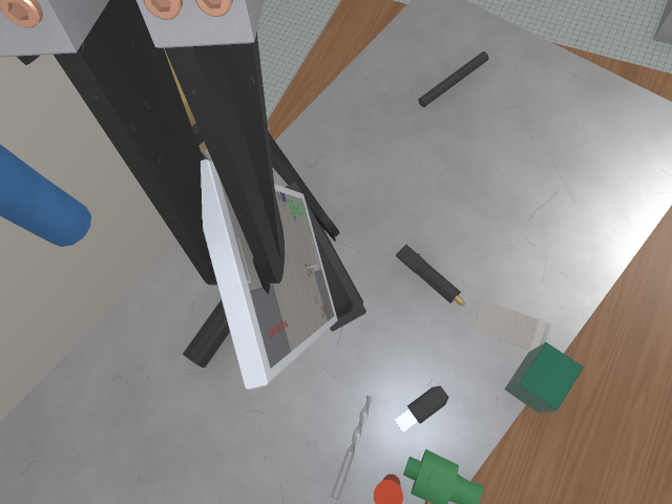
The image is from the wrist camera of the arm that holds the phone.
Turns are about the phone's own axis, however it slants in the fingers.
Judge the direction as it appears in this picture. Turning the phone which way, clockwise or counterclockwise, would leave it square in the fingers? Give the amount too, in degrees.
clockwise, 14 deg
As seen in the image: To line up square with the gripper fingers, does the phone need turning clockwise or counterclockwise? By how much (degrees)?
clockwise, 14 deg
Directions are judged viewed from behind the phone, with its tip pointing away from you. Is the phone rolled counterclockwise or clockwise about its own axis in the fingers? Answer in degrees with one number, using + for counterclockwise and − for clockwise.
14
